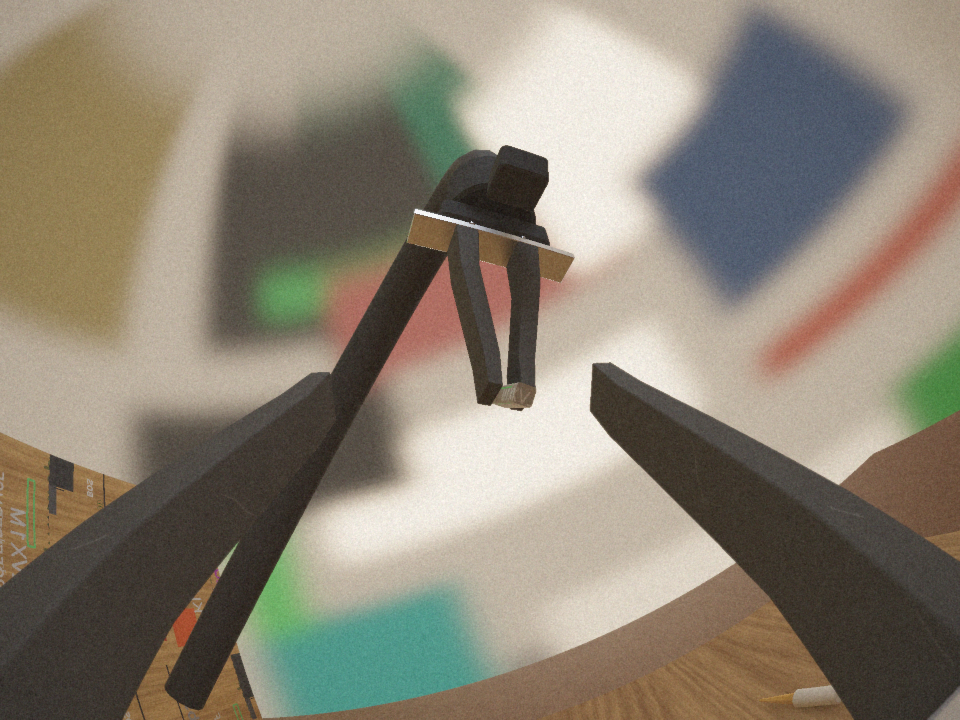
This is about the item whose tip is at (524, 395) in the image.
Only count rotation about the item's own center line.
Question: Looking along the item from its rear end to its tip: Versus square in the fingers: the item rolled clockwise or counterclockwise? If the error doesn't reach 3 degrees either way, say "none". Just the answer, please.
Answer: counterclockwise
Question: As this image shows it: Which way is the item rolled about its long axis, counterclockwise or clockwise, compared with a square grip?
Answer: clockwise
